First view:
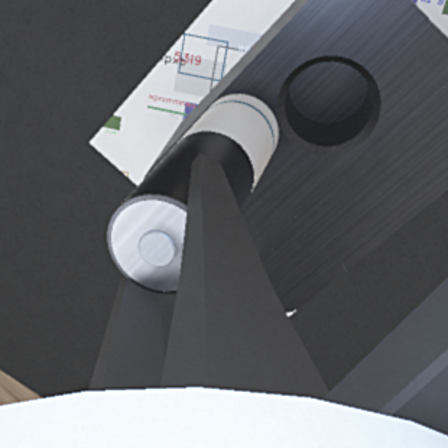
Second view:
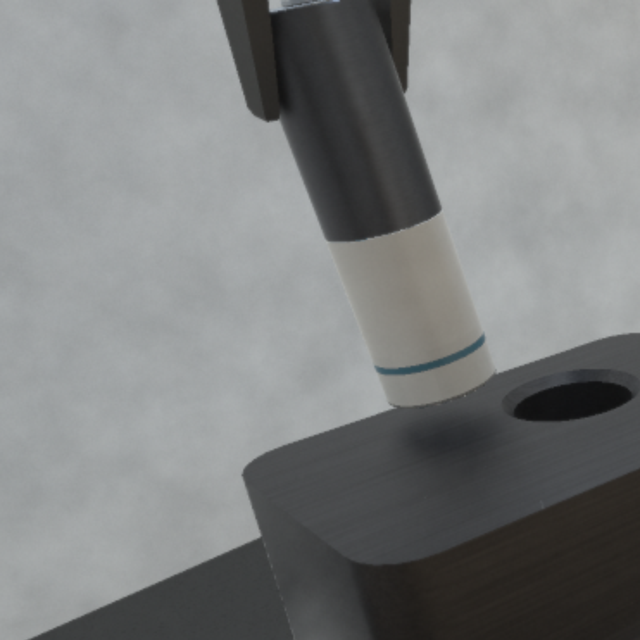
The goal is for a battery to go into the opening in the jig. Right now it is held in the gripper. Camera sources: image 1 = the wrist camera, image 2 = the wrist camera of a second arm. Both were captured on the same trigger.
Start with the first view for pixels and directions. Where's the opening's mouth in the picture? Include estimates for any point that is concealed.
(328, 107)

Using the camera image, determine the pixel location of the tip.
(240, 131)

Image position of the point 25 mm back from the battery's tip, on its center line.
(217, 163)

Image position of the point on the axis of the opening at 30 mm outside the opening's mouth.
(328, 140)

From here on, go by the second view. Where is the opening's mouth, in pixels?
(571, 394)

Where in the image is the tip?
(443, 386)

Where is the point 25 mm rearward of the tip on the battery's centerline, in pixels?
(398, 262)

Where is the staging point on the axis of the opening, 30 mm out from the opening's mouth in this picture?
(544, 244)

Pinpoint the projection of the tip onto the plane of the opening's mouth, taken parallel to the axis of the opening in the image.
(448, 410)

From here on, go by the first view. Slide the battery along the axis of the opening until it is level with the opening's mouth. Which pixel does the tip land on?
(242, 126)

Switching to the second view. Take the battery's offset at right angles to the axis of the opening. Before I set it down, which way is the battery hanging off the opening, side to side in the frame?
Left

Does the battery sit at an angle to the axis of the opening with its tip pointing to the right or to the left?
Right

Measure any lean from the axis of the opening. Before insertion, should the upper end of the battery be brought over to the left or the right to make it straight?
right

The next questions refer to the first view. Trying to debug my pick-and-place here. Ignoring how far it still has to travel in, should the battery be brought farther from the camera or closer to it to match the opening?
Closer

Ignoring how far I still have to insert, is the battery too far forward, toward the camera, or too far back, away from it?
It's too far back.

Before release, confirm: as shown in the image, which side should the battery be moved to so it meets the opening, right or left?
Right

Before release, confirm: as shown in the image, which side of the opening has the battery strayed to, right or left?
Left
